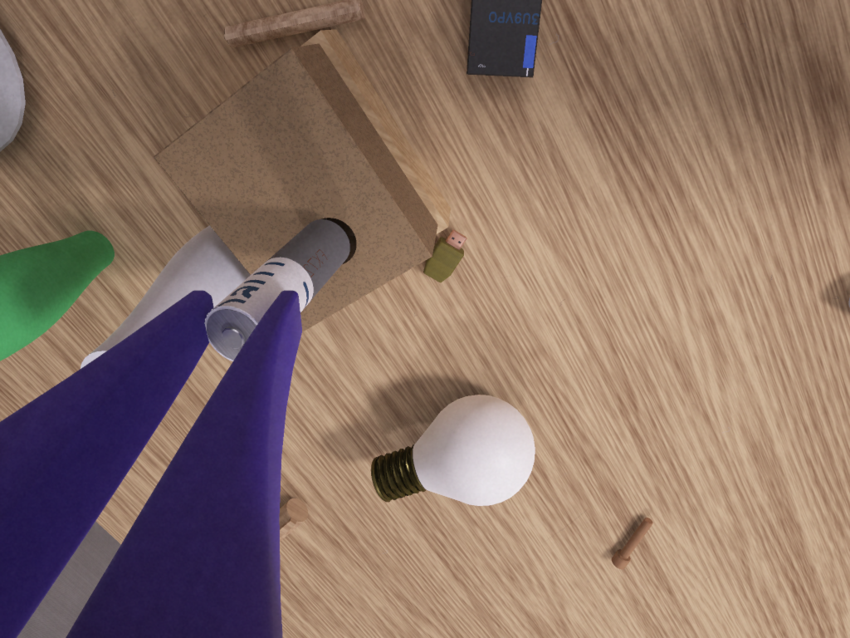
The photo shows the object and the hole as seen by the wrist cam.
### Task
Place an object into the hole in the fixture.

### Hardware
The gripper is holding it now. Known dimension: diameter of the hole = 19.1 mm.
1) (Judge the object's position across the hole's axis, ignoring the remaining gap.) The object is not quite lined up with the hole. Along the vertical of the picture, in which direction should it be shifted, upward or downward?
Downward
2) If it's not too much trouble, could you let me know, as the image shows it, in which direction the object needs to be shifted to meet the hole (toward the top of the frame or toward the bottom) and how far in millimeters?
Toward the bottom of the frame, 2.5 mm
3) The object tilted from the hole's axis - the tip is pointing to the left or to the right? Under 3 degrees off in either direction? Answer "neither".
right
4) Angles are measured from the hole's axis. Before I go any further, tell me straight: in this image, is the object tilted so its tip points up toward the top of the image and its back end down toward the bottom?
Yes
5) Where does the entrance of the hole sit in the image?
[331, 242]
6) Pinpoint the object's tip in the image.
[326, 242]
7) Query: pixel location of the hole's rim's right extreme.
[356, 242]
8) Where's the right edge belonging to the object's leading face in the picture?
[350, 245]
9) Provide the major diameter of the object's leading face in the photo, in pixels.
51 px
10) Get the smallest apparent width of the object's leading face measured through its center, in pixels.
42 px
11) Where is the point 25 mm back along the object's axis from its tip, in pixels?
[297, 272]
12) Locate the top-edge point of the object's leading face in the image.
[323, 219]
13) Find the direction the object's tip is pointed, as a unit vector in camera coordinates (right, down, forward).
[0.24, -0.50, 0.84]
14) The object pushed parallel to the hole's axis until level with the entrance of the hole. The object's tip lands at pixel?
[331, 235]
